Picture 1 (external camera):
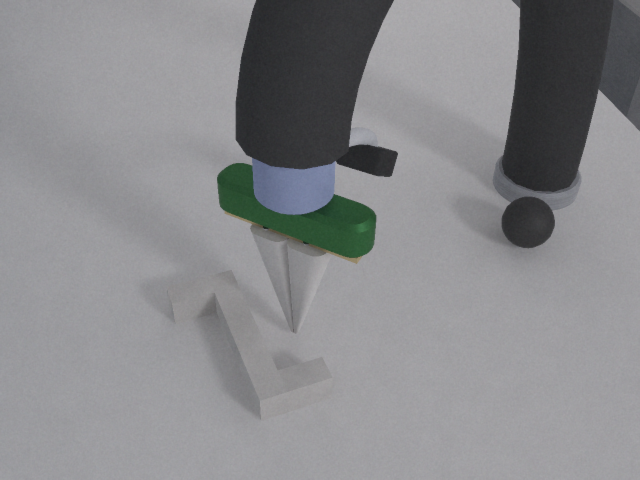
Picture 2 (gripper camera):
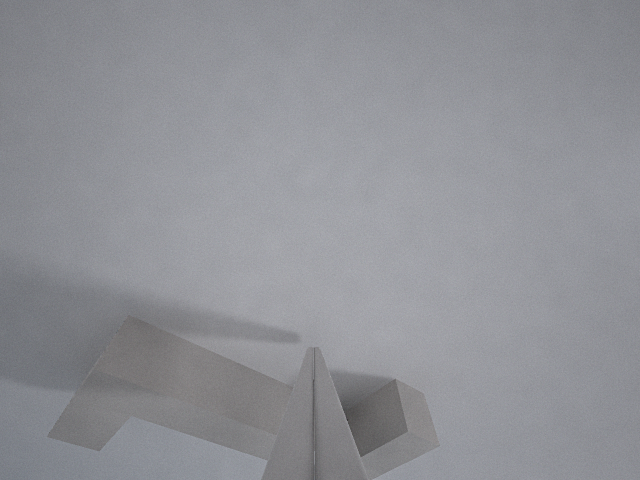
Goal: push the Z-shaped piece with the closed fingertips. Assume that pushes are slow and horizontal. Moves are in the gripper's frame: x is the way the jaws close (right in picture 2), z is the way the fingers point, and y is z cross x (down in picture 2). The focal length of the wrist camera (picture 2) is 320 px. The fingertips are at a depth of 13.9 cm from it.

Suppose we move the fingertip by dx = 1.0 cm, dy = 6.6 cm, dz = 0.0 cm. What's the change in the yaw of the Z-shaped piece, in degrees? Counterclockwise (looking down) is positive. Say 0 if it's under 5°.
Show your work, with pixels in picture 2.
The push goes from (313, 351) to (332, 429).
In picture 2, it goes mostly down.
The center of mass is at (255, 412). Projected to the push's height, it's at (258, 397).
The push's line passes right of the center of mass.
Pushing down, right of the center of mass, turns it clockwise.
Answer: -12

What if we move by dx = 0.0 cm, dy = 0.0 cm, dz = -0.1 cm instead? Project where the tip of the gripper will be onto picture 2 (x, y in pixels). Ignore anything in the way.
(313, 353)

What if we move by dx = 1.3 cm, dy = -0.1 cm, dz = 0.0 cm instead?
(344, 349)
